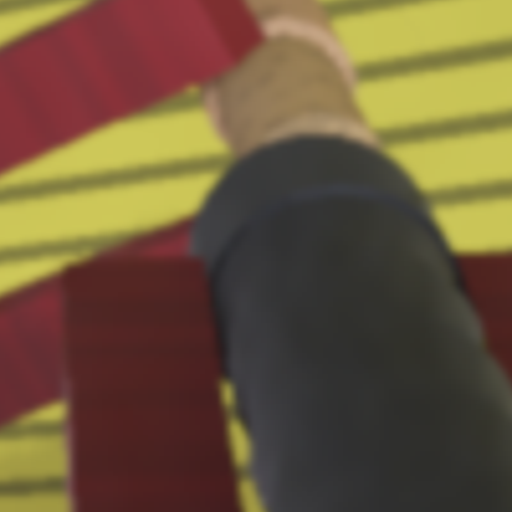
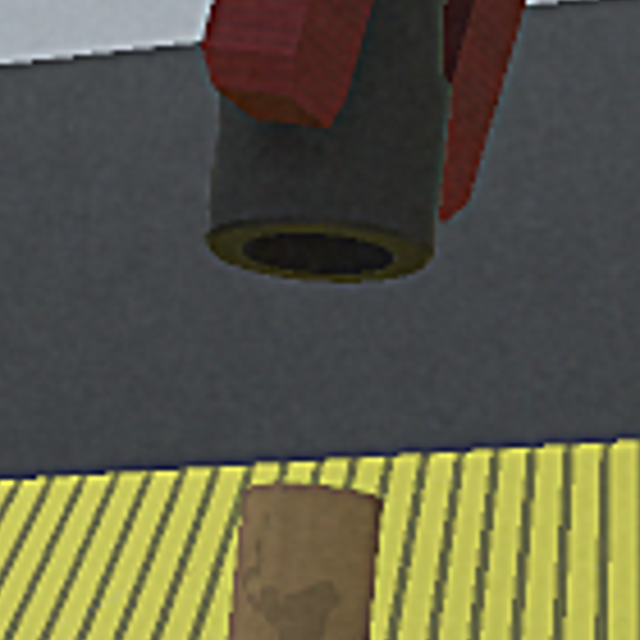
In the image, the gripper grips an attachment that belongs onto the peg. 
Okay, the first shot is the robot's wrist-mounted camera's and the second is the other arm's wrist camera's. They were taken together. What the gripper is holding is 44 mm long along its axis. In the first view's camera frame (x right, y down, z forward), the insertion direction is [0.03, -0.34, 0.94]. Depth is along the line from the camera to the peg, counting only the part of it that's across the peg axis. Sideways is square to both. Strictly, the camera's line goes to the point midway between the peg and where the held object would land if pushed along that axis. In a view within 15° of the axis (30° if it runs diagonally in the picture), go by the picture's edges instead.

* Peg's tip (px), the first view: (317, 181)
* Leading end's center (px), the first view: (311, 249)
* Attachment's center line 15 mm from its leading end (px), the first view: (354, 363)
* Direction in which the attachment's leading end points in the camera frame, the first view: [0.03, -0.35, 0.94]
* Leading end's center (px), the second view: (317, 254)
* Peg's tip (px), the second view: (312, 496)
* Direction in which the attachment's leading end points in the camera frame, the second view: [-0.11, 0.99, -0.03]
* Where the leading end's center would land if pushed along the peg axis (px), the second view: (293, 489)
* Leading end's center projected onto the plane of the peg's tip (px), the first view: (283, 176)
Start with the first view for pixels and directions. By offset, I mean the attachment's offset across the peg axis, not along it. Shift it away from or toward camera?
Away
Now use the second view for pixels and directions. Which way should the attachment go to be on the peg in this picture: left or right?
right
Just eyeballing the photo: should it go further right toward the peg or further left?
It should go further right.
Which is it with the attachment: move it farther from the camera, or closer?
Move it farther from the camera, 1 mm.
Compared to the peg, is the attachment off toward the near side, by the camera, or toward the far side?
Toward the near side, 1 mm.
